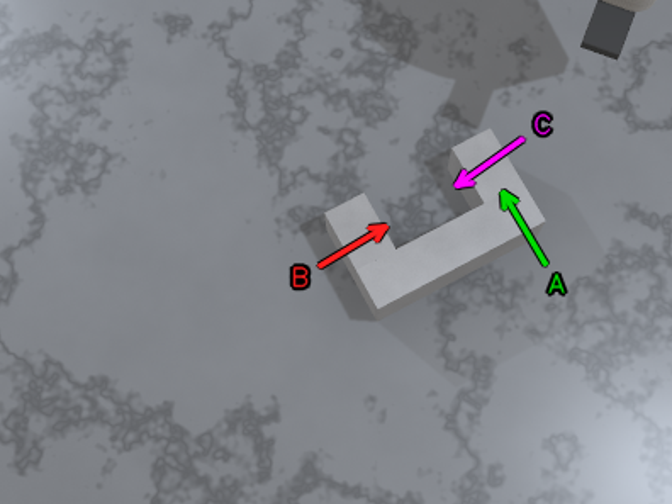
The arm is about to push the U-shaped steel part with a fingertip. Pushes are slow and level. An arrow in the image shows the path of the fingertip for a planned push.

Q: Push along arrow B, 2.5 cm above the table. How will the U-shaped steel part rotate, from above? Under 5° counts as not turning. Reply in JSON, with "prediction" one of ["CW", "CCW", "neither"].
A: {"prediction": "CW"}
